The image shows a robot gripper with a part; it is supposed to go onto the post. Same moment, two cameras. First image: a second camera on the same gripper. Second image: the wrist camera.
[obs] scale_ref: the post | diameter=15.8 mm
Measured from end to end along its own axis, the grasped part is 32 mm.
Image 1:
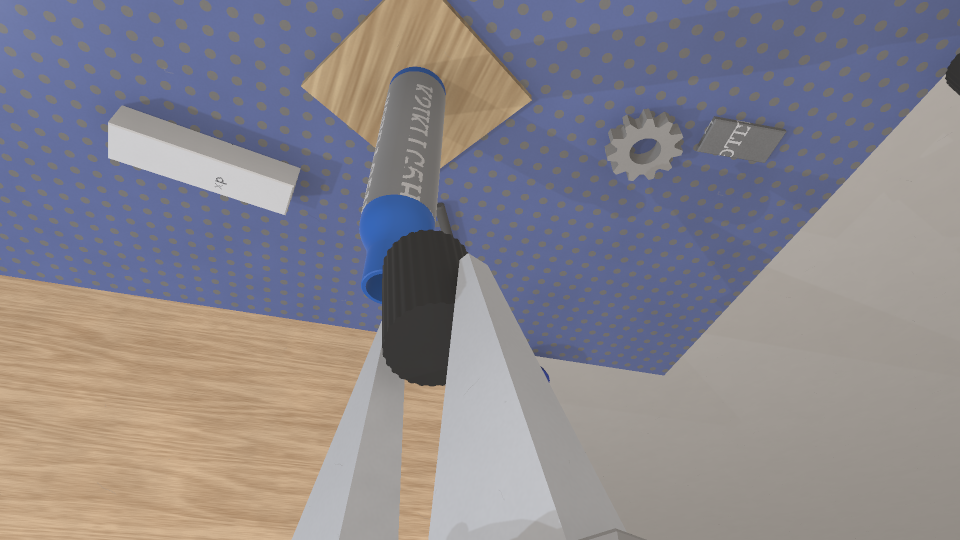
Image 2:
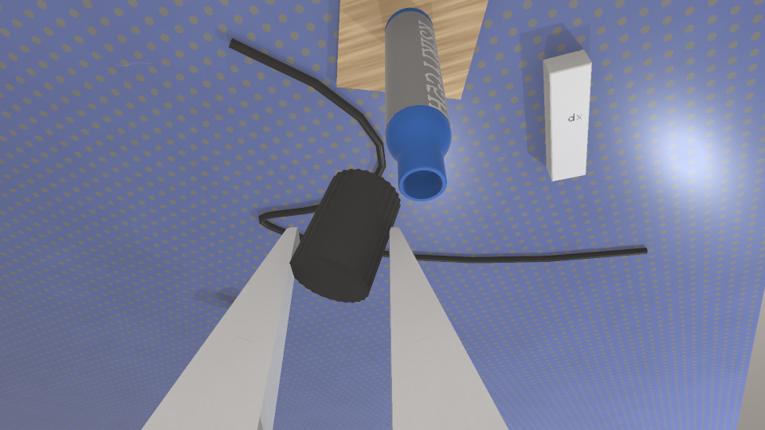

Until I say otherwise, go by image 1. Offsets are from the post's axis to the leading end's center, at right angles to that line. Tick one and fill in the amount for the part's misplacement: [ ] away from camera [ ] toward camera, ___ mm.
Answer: Toward camera, 15.6 mm
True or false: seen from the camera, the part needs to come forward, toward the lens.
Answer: False
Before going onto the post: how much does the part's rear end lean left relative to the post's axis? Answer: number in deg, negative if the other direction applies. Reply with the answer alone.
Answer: -6
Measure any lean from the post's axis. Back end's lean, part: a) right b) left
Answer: a
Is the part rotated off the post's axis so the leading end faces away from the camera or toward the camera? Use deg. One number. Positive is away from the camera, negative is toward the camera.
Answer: 16
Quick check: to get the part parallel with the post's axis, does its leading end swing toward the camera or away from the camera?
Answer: Toward
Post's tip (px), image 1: [388, 288]
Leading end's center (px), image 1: [427, 268]
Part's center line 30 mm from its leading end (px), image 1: [436, 340]
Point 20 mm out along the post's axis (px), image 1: [379, 346]
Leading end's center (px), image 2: [365, 195]
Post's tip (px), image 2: [422, 185]
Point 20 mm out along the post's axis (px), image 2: [426, 232]
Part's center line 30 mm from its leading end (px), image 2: [331, 274]
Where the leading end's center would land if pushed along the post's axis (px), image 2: [365, 185]
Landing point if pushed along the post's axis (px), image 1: [428, 255]
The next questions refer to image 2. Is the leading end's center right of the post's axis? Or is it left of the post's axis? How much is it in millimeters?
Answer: Left, 18.4 mm
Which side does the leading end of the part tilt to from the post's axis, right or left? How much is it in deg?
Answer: Right, 17°
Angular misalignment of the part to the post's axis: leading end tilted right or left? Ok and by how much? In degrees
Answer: Right, 17°
